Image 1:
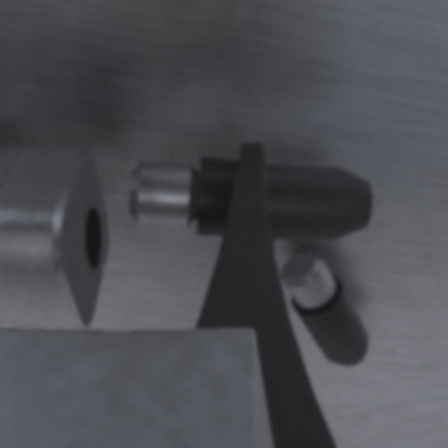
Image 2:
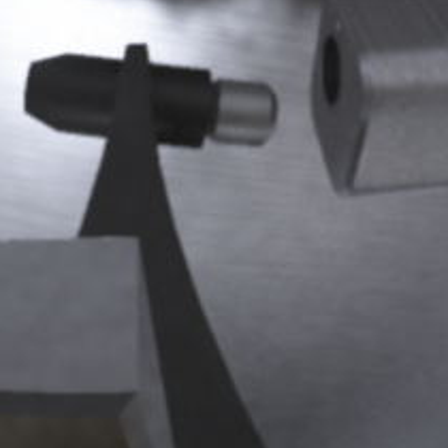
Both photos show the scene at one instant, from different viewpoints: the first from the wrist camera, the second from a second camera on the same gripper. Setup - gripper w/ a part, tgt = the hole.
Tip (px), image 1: (131, 191)
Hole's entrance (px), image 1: (93, 237)
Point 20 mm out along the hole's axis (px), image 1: (182, 237)
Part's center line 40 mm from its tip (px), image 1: (321, 202)
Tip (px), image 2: (272, 116)
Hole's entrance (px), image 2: (331, 70)
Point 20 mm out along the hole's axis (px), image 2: (229, 72)
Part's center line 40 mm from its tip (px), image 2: (75, 93)
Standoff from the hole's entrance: 10.3 mm
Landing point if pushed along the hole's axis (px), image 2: (321, 114)
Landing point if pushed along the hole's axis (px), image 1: (84, 191)

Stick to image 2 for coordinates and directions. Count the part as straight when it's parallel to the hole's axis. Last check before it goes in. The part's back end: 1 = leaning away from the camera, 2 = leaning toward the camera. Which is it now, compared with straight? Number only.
2

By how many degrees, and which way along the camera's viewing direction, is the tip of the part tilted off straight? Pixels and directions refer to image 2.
3.3° away from the camera

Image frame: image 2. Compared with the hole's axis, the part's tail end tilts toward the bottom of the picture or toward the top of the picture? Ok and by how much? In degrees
Up, 7.1 degrees

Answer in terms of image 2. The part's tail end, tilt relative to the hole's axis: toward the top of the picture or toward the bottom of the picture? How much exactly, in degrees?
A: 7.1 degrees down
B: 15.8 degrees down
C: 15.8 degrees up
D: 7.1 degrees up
D

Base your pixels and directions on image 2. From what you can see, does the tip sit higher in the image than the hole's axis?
No

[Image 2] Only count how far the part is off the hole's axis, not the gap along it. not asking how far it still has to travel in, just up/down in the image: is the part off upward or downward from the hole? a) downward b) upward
a

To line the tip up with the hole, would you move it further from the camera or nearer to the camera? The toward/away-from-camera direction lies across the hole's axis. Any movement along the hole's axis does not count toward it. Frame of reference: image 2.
Nearer
